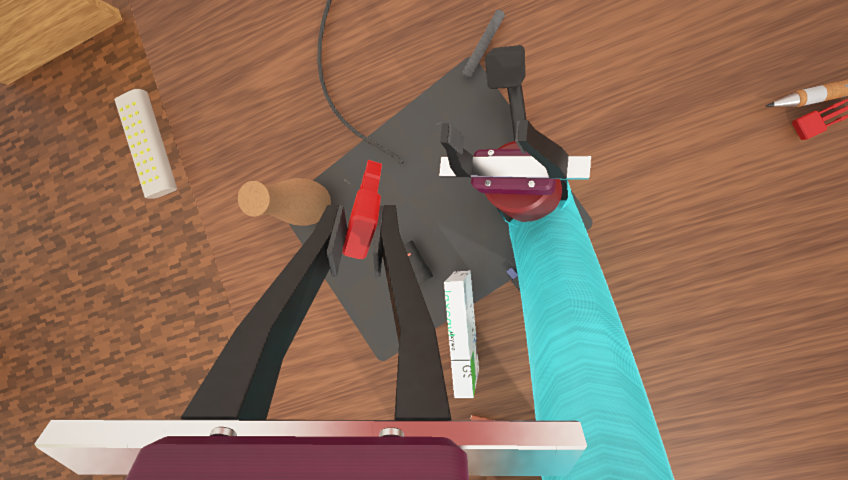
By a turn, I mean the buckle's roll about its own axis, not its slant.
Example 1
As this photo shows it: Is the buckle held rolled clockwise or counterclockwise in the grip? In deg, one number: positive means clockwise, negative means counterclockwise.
+19
